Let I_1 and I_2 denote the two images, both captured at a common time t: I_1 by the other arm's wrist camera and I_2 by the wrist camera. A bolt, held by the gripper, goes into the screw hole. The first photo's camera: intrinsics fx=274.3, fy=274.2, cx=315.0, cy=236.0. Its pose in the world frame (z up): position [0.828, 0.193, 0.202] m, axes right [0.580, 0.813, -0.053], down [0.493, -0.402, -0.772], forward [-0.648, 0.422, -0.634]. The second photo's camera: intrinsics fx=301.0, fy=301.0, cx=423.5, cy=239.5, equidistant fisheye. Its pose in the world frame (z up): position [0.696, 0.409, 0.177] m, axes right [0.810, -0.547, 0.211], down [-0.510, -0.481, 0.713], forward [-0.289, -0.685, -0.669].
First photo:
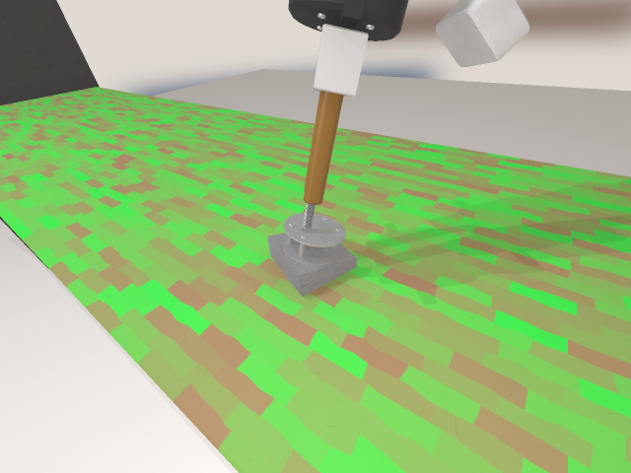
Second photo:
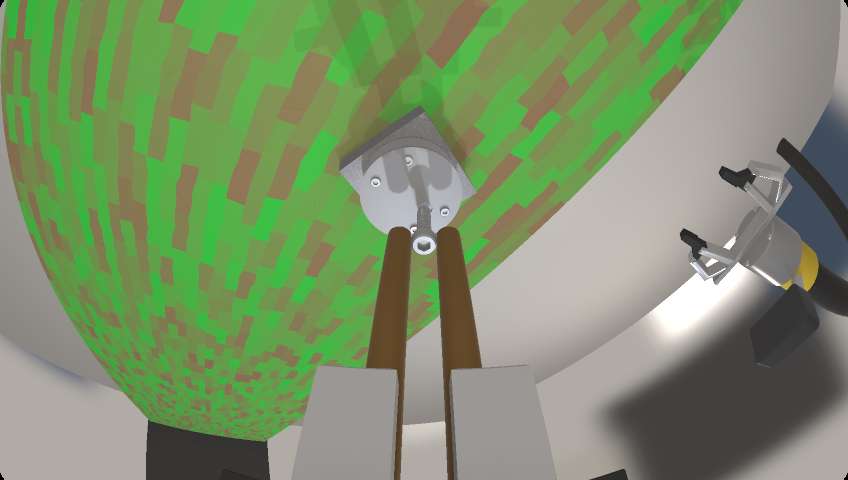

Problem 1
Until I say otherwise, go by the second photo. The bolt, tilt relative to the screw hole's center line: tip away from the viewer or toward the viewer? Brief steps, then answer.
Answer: If it were straight, the bolt would be seen about 29° from end-on
It's seen about 28° from end-on
Its back end leans 29 - 28 = 1° toward the viewer, so its tip points away from the viewer
Final answer: away

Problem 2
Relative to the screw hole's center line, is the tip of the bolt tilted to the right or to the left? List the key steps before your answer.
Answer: Tip at (424, 211)
30 mm back along its center line: (424, 239)
If it were straight, that would be at (428, 240)
The difference has a component of 4.5 px to the left
At about 1.99 px/mm, that's 4.5 / 1.99 = 2.3 mm
Its back end leans asin(2.3 / 30) = 4° that way, so its tip points to the right
Final answer: right
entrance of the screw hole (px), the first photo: (306, 230)
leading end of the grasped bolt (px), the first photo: (306, 227)
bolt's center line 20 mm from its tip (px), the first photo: (310, 207)
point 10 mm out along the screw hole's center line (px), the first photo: (307, 221)
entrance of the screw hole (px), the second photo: (424, 208)
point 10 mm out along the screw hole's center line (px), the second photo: (426, 217)
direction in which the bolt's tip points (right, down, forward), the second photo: [0.00, -0.55, 0.83]
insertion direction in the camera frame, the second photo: [-0.08, -0.57, 0.82]
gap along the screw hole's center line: 2.9 mm
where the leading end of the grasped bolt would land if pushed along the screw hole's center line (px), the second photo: (423, 208)
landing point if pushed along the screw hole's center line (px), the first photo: (306, 230)
